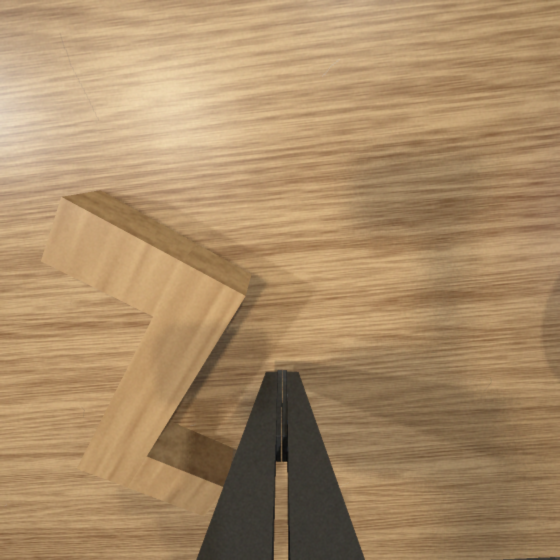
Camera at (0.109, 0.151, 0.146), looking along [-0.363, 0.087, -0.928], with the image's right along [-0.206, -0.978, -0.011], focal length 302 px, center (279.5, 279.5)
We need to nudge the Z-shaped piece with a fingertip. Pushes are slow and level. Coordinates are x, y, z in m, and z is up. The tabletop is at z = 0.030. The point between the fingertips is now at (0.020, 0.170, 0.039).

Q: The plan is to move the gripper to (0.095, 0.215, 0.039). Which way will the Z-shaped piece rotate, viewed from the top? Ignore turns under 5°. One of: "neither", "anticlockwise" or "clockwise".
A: anticlockwise

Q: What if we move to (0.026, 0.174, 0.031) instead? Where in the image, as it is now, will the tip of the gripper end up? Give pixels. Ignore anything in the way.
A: (271, 360)

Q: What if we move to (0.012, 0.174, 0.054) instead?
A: (276, 424)

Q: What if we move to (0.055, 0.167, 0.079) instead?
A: (268, 379)
